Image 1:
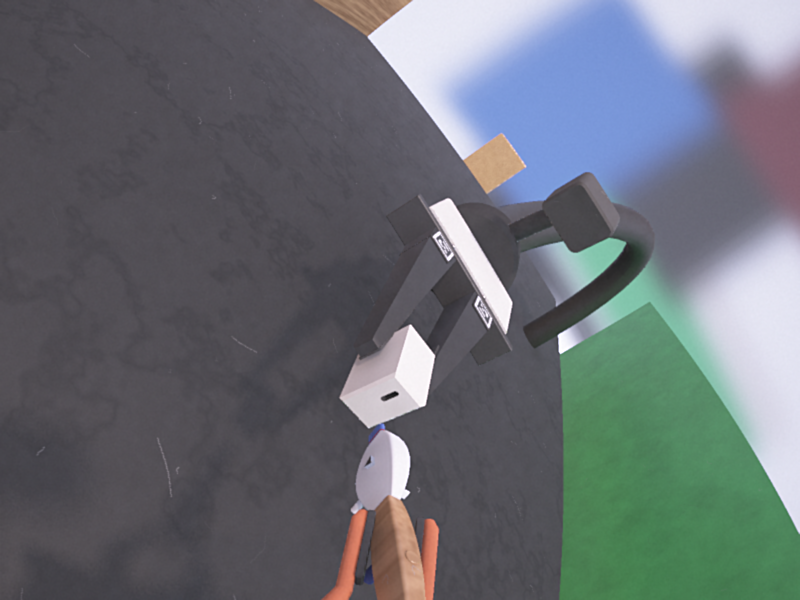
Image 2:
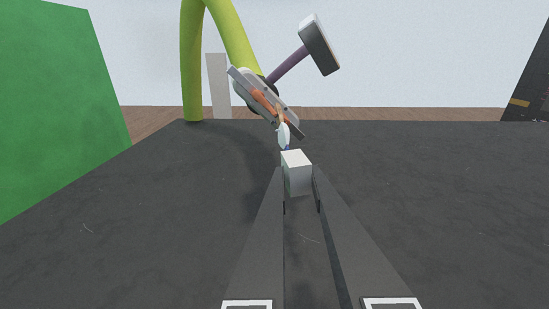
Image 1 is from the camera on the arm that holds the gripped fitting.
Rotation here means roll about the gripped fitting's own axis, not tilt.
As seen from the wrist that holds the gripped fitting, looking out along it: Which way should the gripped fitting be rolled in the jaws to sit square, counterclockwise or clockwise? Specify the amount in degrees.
29.2° counterclockwise
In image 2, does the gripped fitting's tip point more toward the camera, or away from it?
toward
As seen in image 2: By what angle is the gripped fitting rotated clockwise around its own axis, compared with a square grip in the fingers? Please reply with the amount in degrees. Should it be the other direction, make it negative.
-29.2
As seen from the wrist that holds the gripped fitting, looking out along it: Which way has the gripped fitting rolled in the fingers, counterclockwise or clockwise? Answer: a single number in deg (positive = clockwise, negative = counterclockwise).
29.2
